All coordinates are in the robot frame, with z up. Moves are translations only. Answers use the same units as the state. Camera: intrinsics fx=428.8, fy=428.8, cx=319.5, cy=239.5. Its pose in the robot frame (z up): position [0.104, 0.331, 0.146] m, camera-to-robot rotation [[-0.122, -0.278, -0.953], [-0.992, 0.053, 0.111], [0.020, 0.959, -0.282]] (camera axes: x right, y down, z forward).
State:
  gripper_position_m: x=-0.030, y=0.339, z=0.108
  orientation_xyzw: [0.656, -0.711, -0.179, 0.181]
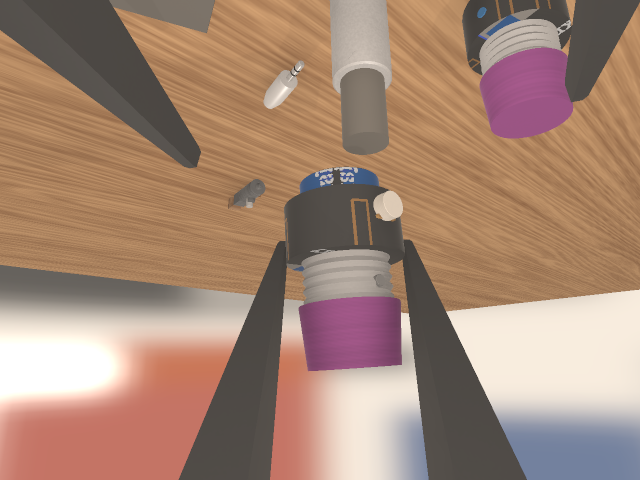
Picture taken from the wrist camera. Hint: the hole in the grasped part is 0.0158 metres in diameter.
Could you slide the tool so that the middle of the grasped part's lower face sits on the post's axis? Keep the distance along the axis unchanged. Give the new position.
x=-0.025, y=0.329, z=0.108

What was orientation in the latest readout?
[0.656, -0.711, -0.179, 0.181]
